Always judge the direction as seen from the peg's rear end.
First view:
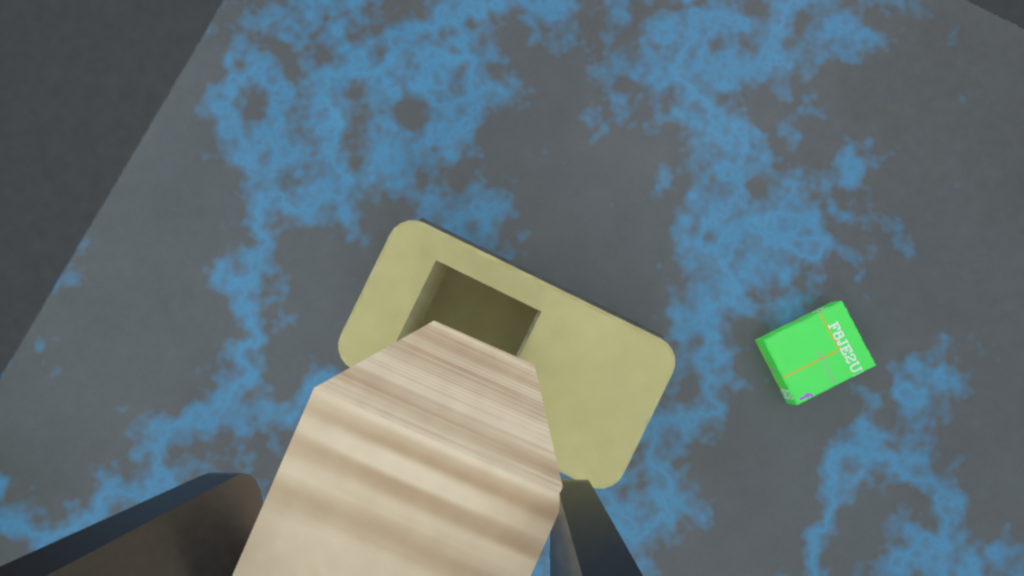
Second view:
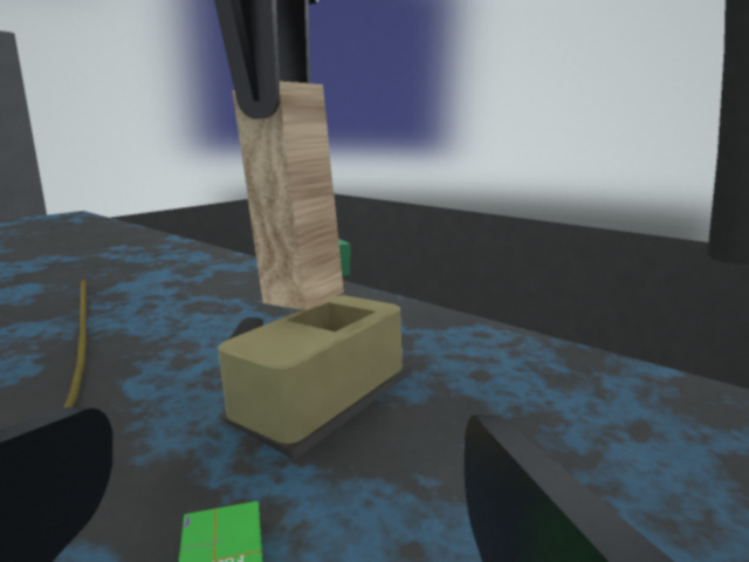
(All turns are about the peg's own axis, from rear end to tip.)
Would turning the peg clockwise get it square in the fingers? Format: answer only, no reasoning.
No
